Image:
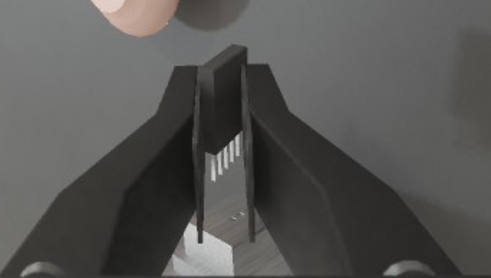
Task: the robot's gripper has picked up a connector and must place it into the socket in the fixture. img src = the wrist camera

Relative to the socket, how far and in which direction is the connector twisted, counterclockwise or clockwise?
It's twisted 16.3° counterclockwise.

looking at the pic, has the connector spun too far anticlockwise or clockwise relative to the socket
anticlockwise

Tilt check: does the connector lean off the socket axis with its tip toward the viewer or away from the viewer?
away

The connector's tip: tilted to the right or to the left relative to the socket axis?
left

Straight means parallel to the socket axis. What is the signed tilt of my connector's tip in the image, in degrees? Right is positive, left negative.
-1.9°

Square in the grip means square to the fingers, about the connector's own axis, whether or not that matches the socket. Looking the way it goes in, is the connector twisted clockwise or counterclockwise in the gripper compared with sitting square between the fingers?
It's twisted clockwise in the gripper.

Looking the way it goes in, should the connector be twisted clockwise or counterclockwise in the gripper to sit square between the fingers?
It should be twisted counterclockwise in the gripper.

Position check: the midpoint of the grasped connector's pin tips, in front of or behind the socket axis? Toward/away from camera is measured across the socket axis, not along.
in front

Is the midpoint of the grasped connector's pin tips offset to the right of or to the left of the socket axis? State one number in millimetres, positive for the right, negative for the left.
-3.9

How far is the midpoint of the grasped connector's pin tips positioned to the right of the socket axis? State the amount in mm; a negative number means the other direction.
-3.9
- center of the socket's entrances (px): (248, 209)
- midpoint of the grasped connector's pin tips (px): (227, 167)
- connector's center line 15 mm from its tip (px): (224, 101)
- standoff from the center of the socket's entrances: 12.5 mm
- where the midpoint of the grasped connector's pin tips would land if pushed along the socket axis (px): (231, 222)
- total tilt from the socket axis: 7.0°
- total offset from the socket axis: 6.3 mm
